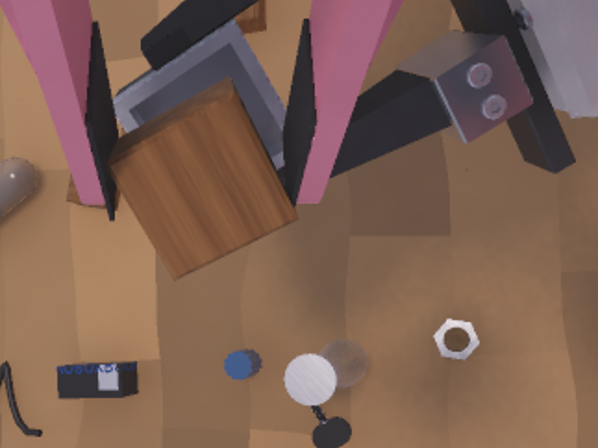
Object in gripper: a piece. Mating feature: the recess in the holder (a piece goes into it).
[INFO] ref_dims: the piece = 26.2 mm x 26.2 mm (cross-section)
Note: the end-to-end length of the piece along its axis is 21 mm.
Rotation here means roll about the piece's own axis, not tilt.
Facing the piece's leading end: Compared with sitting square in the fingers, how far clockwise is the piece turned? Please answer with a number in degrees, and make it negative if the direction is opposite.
28
